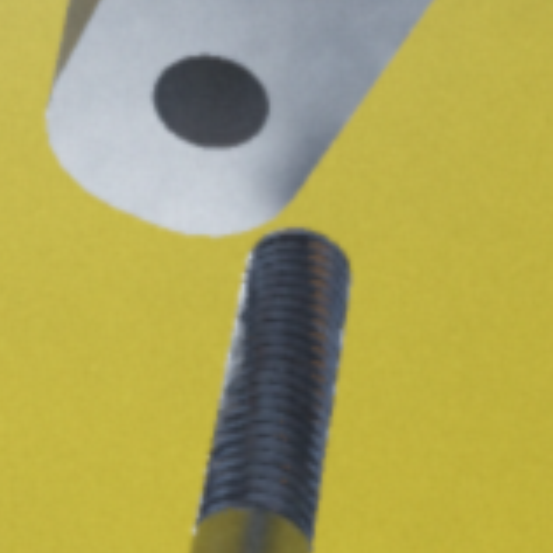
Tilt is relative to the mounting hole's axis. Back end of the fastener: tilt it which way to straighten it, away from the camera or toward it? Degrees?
Away from the camera, 3.2°
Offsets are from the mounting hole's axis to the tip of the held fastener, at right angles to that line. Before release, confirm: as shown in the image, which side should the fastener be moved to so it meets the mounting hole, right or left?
Left
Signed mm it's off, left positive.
-9.5 mm
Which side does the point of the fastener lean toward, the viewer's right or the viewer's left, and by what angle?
The viewer's right, 3.7°
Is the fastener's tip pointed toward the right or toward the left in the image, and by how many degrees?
Toward the right, 3.7°
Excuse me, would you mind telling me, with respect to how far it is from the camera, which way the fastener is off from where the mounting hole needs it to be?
Too far from the camera
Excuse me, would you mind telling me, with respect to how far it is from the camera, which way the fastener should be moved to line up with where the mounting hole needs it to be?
Nearer the camera
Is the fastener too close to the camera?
No.
